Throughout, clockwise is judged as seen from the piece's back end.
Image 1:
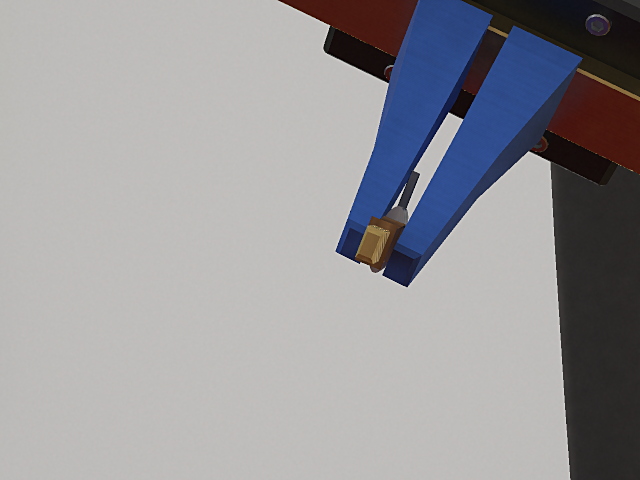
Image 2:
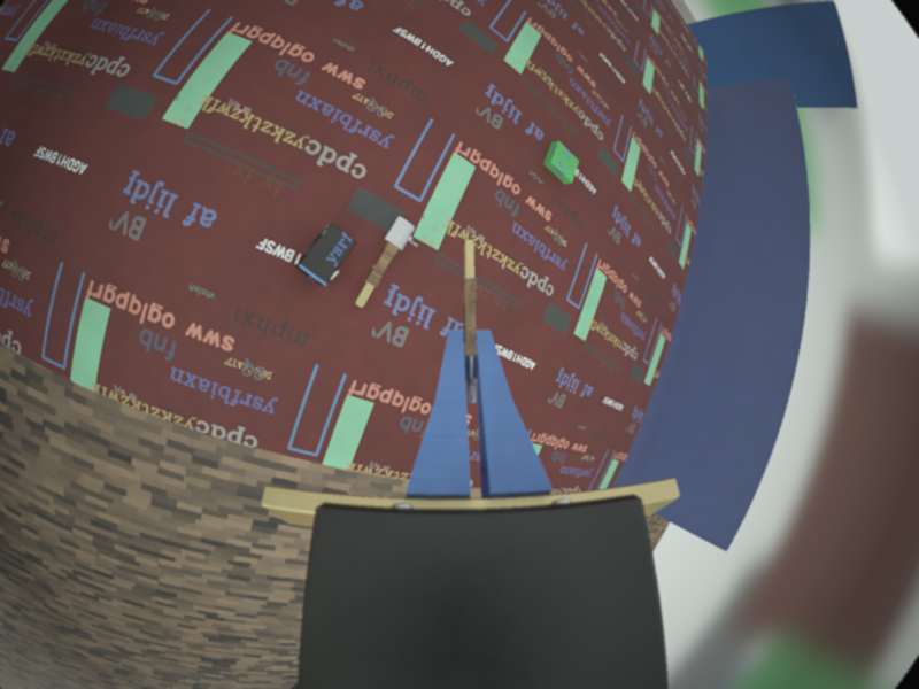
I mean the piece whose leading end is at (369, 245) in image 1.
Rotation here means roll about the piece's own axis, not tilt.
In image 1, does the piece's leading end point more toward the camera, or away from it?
Toward

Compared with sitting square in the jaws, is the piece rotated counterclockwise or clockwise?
Clockwise

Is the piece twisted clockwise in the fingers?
Yes
